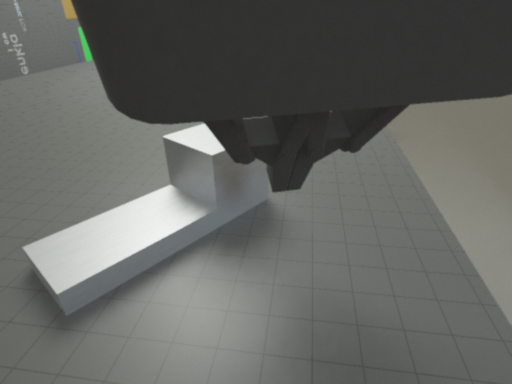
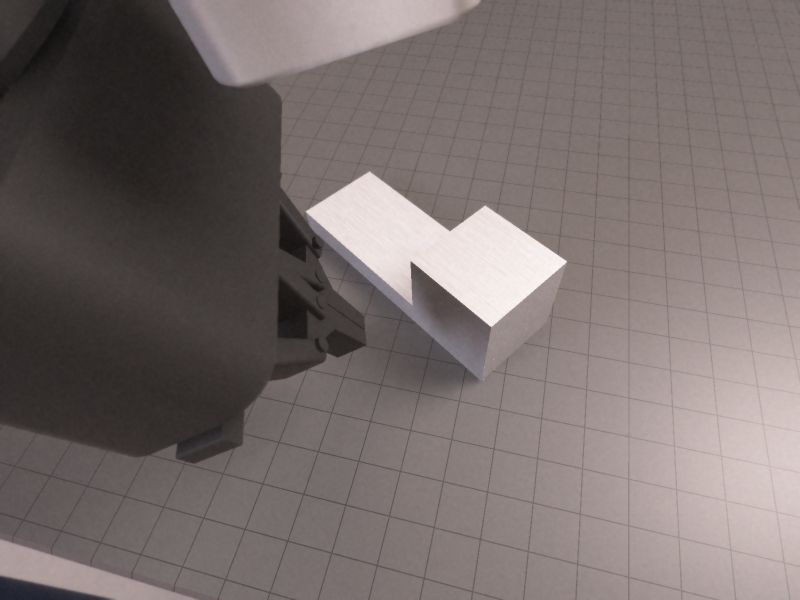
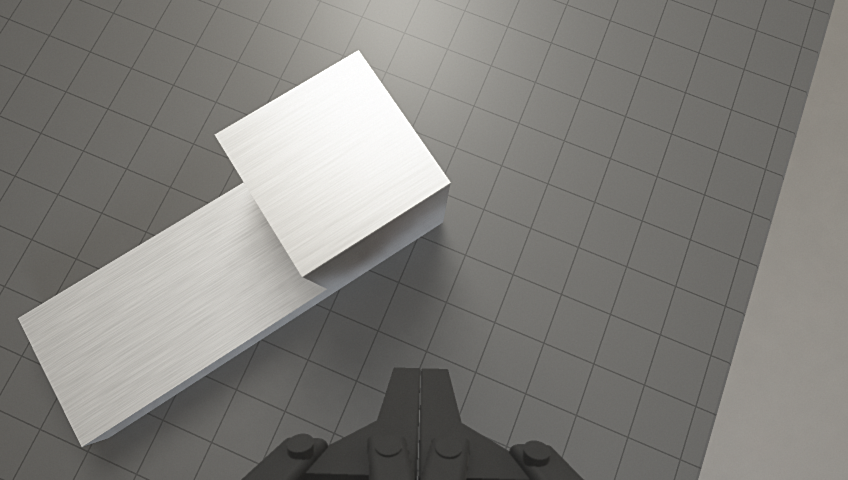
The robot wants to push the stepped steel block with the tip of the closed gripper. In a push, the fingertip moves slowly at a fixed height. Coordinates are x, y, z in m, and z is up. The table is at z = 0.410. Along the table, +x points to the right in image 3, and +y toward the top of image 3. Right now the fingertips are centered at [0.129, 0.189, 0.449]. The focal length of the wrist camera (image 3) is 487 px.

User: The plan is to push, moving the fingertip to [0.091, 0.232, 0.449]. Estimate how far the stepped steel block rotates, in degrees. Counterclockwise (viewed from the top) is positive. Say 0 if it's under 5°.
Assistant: 0

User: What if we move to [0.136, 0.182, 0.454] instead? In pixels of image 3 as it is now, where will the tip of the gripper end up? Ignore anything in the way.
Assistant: [450, 426]

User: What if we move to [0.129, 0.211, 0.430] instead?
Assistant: [420, 301]

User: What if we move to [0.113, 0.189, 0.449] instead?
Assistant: [349, 392]
